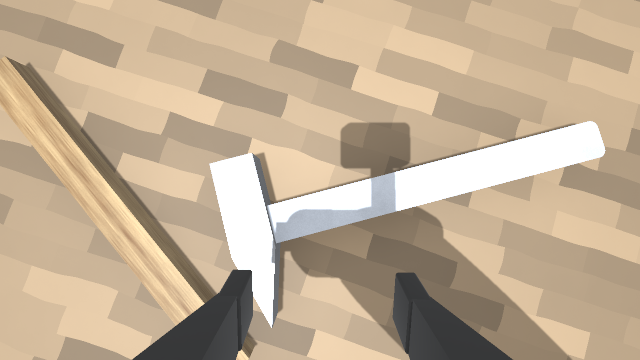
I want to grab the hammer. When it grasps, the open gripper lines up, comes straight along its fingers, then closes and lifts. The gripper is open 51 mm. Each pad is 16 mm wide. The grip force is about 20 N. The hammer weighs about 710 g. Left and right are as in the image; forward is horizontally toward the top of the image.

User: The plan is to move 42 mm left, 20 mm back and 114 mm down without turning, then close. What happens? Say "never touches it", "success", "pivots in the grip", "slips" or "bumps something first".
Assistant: pivots in the grip

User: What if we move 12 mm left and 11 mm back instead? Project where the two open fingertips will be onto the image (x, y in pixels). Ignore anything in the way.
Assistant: [220, 324] and [362, 326]

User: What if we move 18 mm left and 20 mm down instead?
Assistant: [218, 280] and [339, 282]

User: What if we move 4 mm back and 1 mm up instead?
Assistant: [252, 306] and [394, 308]

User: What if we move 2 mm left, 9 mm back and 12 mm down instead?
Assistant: [252, 309] and [381, 311]

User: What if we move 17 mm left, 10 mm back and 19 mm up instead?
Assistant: [182, 343] and [351, 346]

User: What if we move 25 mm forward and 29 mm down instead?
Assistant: [266, 220] and [377, 222]

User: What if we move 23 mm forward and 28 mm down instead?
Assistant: [266, 224] and [378, 226]
